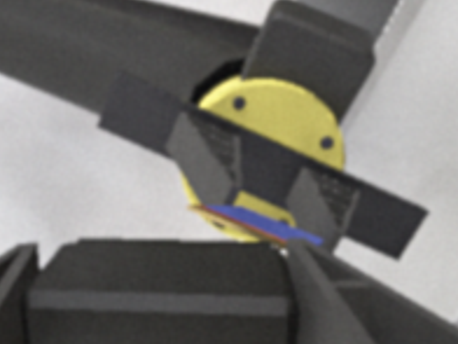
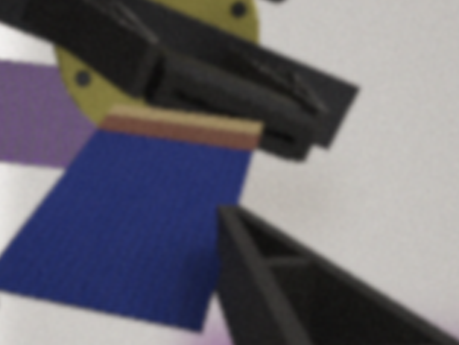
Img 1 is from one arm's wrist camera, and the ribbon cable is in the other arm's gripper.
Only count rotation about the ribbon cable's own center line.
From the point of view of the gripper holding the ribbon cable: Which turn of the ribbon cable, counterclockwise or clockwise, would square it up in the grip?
Counterclockwise
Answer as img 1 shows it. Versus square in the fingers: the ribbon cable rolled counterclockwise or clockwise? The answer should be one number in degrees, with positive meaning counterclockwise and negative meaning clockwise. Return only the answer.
3
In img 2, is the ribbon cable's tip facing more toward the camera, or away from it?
Away
